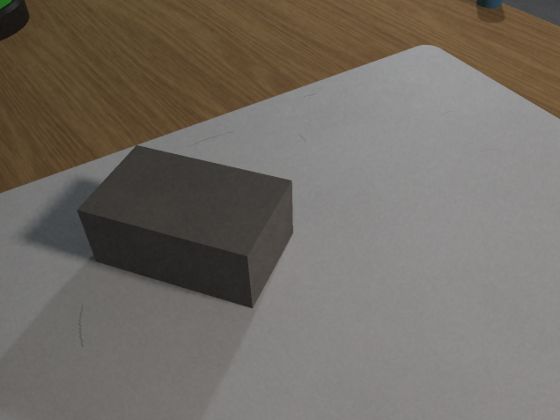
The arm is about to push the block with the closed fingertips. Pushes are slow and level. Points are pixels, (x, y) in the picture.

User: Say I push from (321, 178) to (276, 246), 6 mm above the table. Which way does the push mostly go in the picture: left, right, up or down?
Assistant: down

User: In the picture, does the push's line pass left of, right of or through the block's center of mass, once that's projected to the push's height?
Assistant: Right of it

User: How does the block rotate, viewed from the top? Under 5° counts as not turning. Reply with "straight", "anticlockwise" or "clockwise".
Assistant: clockwise
